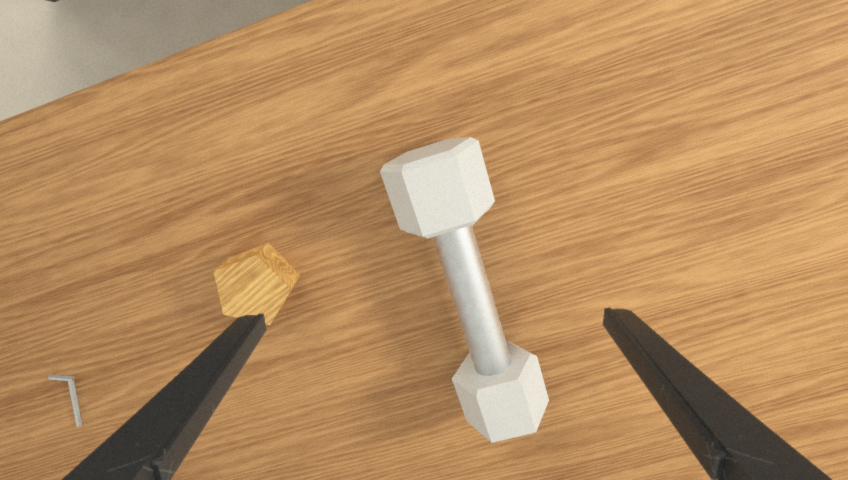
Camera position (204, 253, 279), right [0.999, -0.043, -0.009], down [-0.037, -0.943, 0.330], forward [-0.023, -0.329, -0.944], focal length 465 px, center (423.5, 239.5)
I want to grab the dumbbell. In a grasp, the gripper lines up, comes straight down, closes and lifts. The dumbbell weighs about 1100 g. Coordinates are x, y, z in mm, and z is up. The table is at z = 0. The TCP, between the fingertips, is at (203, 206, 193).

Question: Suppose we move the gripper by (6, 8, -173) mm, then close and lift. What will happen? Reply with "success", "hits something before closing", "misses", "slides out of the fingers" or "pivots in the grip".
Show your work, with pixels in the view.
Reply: Open fingertips: (376, 153) and (503, 150)
Their height above the table: 20 mm
Way in: clear.
The fingers overlap it by 29 mm from their tips.
They meet a corner or a slope.
That's too steep for friction to hold.
Answer: slides out of the fingers
